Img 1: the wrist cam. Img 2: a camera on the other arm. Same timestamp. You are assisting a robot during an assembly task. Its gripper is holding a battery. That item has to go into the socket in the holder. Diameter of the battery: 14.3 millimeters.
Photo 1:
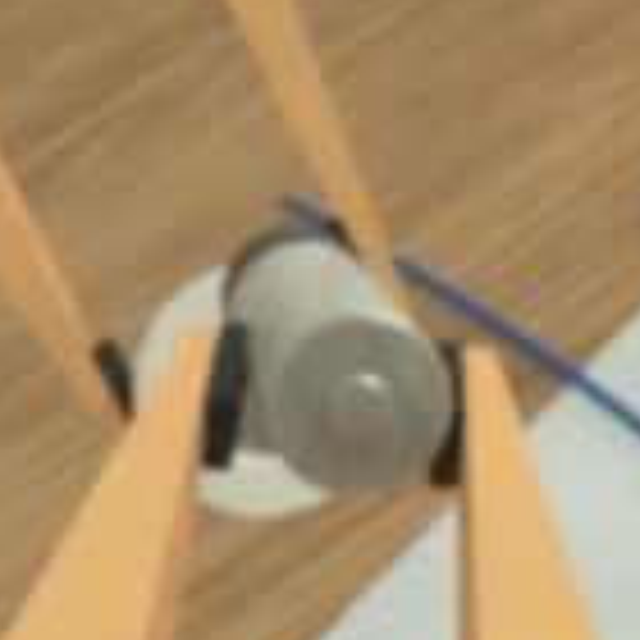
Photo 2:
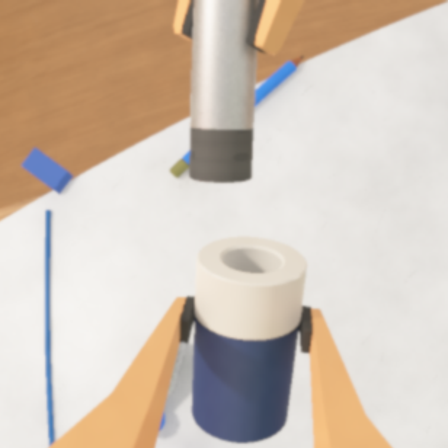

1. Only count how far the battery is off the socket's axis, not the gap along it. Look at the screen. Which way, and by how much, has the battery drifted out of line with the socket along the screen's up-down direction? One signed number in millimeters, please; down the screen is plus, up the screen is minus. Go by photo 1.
-10.8 mm

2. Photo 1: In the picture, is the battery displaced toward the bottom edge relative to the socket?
No

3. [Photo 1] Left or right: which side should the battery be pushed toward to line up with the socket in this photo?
left

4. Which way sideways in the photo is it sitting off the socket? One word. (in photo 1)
right

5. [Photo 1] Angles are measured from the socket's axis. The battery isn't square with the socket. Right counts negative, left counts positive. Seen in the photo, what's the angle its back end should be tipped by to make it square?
8°

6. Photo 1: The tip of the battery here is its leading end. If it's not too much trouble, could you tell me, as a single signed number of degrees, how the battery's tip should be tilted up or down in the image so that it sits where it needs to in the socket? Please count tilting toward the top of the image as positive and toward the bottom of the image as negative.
-8°

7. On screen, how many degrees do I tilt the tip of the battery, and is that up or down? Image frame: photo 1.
8°, down

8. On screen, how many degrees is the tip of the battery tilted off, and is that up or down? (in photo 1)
8°, up
